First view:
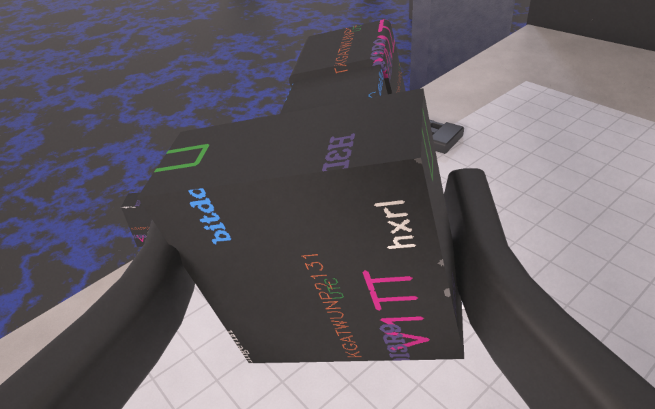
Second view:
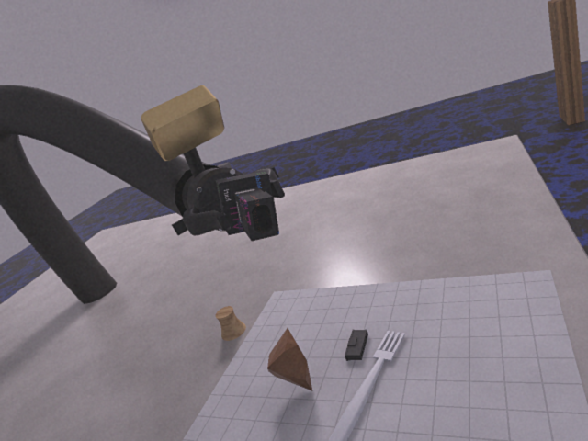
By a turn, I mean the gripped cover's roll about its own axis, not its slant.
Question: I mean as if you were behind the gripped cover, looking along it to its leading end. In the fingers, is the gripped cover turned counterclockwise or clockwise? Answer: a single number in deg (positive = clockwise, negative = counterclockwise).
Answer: -17
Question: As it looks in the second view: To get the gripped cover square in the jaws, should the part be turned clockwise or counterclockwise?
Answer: counterclockwise
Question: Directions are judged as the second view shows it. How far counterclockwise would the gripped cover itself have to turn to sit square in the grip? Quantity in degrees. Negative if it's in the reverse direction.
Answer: 17
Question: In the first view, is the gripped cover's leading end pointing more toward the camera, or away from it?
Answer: away
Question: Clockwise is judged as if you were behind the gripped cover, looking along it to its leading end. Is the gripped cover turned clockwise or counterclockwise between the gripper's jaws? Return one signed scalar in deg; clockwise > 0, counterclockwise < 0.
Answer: -17
